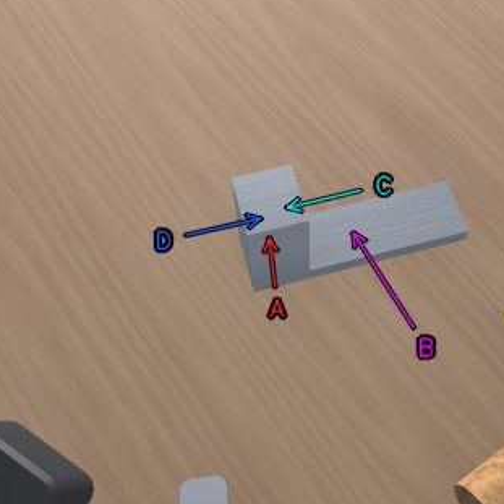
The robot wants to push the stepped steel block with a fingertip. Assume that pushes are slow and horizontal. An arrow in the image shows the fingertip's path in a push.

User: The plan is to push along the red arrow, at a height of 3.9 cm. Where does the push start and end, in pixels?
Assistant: From (274, 286) to (269, 238)

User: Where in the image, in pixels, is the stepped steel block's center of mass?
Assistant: (306, 229)

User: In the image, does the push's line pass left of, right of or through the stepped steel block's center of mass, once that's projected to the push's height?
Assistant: Left of it

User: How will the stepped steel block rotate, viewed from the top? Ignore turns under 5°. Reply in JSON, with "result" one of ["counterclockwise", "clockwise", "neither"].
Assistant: {"result": "clockwise"}
